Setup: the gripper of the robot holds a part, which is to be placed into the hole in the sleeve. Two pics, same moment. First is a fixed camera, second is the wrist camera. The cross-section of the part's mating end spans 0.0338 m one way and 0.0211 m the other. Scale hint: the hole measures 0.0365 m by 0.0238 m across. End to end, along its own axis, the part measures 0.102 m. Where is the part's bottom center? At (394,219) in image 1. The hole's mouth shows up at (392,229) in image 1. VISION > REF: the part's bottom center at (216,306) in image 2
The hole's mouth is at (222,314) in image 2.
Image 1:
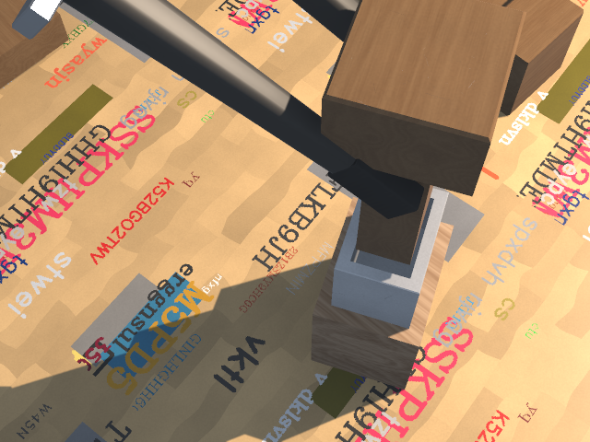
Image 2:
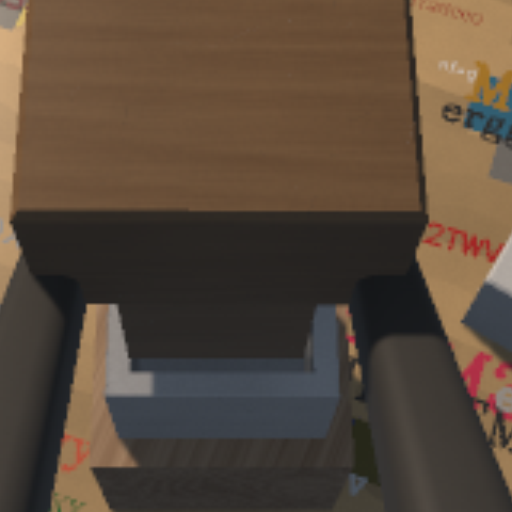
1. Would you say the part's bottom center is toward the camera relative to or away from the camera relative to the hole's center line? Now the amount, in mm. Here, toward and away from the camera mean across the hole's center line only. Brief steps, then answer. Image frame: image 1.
Image 1: bottom at (394,219), hole at (392,229)
Image 2: bottom at (216,306), hole at (222,314)
Let g be the gap along the axis, d the offset away from image 1's camera, and s the offset to the right in image 1
s ≈ -0.1 mm
In image 1 it looks 4.0 mm out along the axis: 0.46 g + 0.89 d = 4.0
In image 2 it looks -1.2 mm across the axis (right is positive): -0.99 d - 0.11 s = -1.2
Solving: g = 6.3 mm, d = 1.2 mm
Answer: Away, 1.2 mm
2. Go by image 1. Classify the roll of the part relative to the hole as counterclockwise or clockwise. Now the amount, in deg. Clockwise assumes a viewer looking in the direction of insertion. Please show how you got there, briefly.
Across its bottom, its midline runs from (368,211) to (421,226)
Matched to the hole, that would run from (368,211) to (421,226)
So it's rolled about 0°
Answer: 0°
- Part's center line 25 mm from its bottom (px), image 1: (400,187)
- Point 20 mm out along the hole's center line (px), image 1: (397,204)
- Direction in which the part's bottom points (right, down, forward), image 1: [0.01, 0.46, 0.89]
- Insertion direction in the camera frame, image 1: [0.00, 0.46, 0.89]
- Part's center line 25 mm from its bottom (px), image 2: (216,261)
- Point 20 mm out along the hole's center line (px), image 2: (222,281)
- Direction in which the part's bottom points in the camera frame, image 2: [0.00, 0.43, 0.90]
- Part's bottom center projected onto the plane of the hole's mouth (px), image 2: (216,316)
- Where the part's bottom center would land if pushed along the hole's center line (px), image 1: (393,226)
